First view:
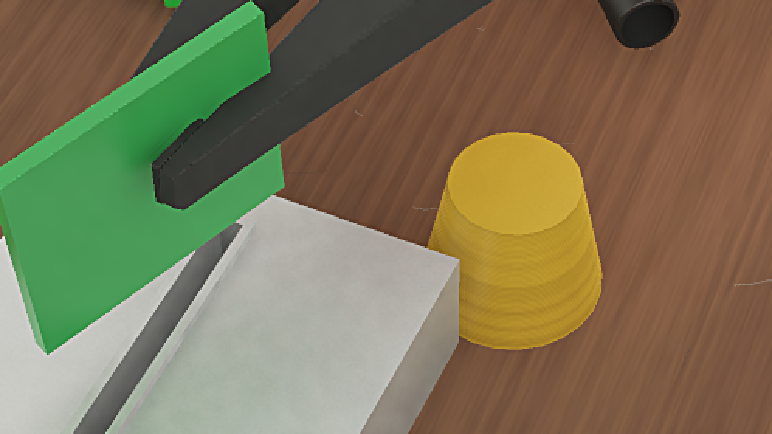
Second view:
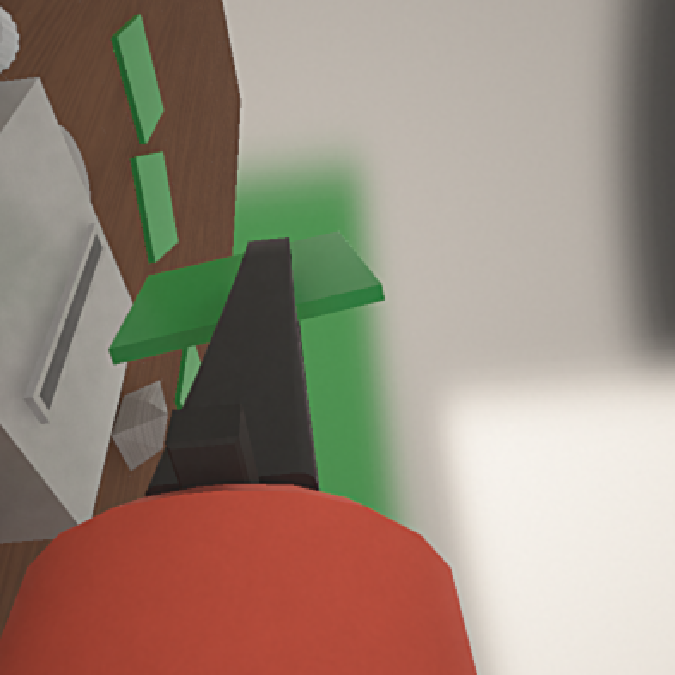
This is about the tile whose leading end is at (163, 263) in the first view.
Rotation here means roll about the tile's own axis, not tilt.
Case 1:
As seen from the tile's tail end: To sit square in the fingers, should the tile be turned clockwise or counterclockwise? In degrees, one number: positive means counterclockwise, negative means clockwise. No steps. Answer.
16
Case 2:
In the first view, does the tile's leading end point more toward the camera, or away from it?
Away
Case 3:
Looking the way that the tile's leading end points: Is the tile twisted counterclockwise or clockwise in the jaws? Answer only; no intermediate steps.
Clockwise
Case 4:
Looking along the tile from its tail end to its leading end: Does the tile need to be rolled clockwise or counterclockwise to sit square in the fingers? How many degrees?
Counterclockwise, 16 degrees
